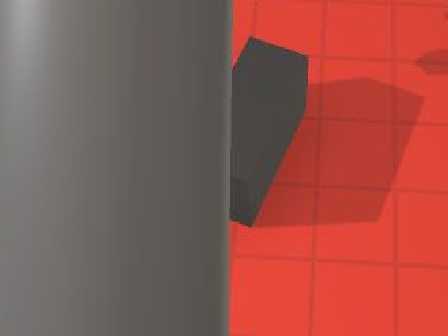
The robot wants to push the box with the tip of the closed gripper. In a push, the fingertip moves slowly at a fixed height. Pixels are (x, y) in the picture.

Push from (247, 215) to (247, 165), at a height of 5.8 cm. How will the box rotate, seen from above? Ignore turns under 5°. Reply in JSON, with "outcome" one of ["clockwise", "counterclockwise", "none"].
{"outcome": "none"}
